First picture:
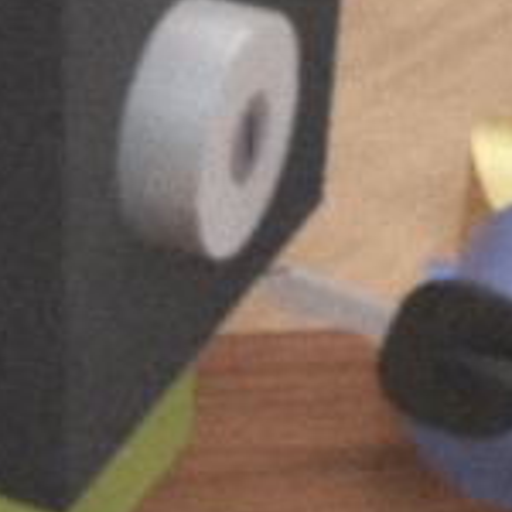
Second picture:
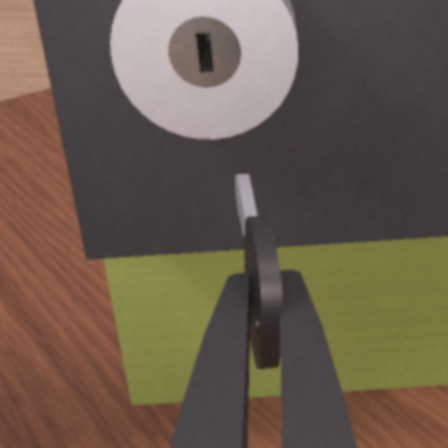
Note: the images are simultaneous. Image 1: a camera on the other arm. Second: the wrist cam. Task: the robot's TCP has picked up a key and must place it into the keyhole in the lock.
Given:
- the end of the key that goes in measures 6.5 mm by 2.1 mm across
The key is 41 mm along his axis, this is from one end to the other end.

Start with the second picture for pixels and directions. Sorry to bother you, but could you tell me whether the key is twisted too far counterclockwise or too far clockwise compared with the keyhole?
Clockwise
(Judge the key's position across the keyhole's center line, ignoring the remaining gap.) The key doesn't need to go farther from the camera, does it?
No, it doesn't.
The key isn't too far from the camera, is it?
Yes, it is.
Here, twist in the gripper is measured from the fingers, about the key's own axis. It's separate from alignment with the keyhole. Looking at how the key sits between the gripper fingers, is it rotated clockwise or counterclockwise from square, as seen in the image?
Clockwise
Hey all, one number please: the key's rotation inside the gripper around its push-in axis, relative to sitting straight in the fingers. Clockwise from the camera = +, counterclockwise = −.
6°
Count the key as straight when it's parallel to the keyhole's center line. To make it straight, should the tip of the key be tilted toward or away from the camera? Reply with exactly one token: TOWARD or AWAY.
AWAY
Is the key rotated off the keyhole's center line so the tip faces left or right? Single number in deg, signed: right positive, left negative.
-9
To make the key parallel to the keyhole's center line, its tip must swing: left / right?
right
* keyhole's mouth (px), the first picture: (249, 138)
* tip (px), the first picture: (262, 279)
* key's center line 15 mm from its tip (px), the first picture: (363, 320)
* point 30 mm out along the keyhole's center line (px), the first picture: (469, 195)
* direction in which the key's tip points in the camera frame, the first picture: [-0.92, -0.38, 0.08]
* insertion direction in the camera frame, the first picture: [-0.90, -0.30, 0.31]
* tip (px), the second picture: (240, 179)
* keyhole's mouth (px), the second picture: (204, 52)
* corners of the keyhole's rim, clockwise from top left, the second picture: (195, 33), (209, 32), (214, 71), (199, 72)
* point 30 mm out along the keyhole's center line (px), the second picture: (191, 117)
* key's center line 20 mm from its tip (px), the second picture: (254, 251)
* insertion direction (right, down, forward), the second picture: [-0.04, -0.49, 0.87]
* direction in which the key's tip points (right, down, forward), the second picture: [-0.17, -0.66, 0.74]
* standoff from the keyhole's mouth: 2 mm
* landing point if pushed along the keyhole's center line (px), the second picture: (241, 175)
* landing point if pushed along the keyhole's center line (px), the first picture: (251, 276)
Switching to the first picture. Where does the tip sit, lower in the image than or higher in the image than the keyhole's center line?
lower
